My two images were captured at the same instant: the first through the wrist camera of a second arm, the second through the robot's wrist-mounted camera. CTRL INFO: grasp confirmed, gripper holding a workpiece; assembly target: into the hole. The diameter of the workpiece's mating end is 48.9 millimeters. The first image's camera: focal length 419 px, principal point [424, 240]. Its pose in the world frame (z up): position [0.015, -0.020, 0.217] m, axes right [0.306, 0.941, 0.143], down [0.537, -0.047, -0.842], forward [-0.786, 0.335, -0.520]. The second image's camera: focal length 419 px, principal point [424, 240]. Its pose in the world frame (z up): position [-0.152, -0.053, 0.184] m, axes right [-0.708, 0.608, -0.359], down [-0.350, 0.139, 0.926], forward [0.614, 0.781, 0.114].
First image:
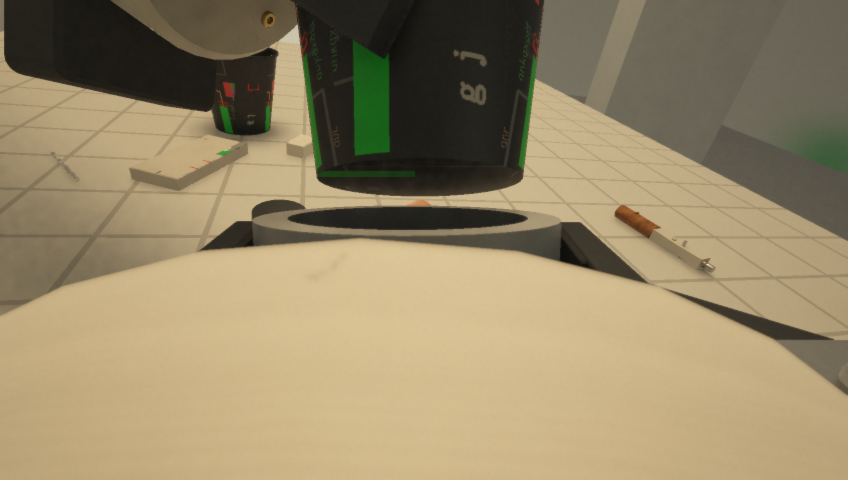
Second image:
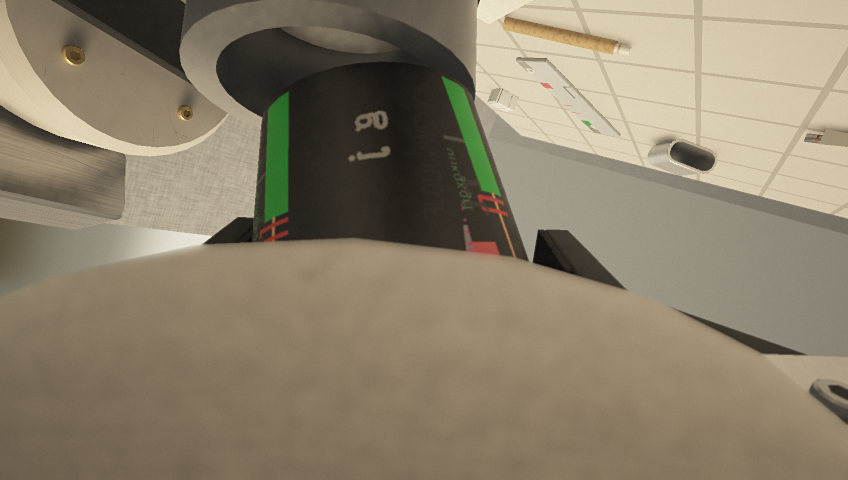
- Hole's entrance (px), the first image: [408, 215]
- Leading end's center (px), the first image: [420, 181]
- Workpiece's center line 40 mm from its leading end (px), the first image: [419, 21]
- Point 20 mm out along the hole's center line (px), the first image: [408, 124]
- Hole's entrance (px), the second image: [337, 97]
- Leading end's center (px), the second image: [371, 127]
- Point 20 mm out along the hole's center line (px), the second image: [331, 178]
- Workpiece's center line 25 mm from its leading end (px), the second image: [385, 229]
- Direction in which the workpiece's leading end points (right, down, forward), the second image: [-0.15, -0.97, 0.21]
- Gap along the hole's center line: 7.4 mm
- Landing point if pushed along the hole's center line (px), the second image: [373, 98]
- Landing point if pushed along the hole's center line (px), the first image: [420, 212]

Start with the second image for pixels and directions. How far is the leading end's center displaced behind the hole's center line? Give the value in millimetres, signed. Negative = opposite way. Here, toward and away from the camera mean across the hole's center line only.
-1.9

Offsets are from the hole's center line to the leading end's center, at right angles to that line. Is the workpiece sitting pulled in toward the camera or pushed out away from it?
Pulled in toward the camera, 1.9 mm.

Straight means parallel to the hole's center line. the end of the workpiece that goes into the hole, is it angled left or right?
left

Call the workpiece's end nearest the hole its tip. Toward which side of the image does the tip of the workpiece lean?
Left

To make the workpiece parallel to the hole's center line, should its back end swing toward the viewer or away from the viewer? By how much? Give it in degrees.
Away, 6°

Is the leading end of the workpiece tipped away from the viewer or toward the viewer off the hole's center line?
Away
